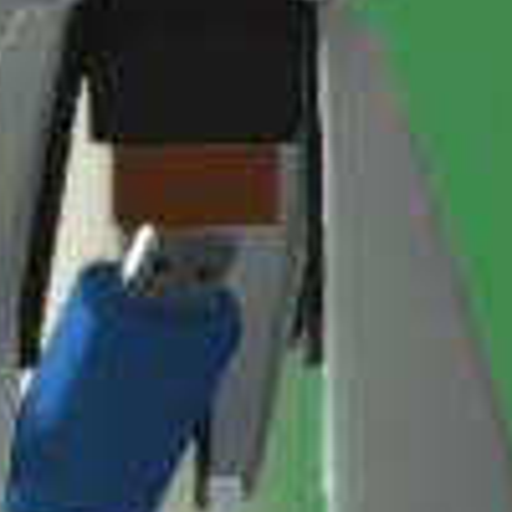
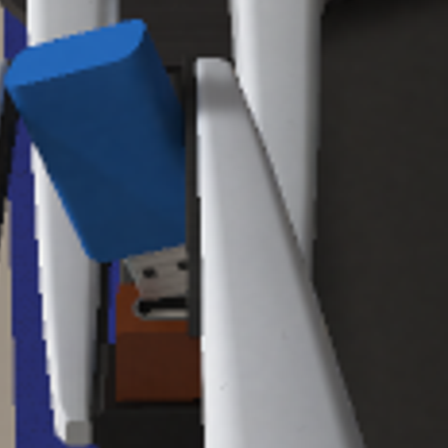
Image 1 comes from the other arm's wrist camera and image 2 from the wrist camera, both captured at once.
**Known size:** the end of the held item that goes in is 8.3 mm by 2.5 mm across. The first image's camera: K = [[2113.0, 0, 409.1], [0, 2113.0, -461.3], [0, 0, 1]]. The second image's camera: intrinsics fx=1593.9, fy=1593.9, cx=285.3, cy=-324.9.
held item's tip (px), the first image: (196, 224)
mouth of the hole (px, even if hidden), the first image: (196, 198)
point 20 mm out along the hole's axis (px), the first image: (196, 410)
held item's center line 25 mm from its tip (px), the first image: (82, 472)
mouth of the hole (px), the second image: (181, 307)
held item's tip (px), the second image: (181, 286)
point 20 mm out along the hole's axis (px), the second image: (183, 131)
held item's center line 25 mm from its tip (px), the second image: (86, 78)
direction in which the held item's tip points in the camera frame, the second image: [0.34, 0.89, 0.30]
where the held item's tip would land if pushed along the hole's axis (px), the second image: (181, 308)
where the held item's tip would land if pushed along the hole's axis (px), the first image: (196, 197)

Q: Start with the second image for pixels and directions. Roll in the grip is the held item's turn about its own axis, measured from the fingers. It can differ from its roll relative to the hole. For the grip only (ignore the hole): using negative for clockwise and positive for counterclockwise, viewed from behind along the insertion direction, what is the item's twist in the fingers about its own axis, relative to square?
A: -11°

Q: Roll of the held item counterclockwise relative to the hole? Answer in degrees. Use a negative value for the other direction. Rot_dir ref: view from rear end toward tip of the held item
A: -11

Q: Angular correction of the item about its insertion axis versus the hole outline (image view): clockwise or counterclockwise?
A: counterclockwise

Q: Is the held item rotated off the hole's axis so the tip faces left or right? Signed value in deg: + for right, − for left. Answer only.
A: 21

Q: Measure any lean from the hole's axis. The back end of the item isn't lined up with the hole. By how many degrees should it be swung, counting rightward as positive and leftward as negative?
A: +21°

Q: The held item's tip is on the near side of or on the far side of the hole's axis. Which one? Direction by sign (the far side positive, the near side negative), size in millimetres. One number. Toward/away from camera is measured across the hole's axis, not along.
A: 0

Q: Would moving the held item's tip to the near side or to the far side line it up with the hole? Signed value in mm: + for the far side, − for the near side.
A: 0

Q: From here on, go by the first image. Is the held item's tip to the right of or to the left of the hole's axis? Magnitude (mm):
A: 0 mm
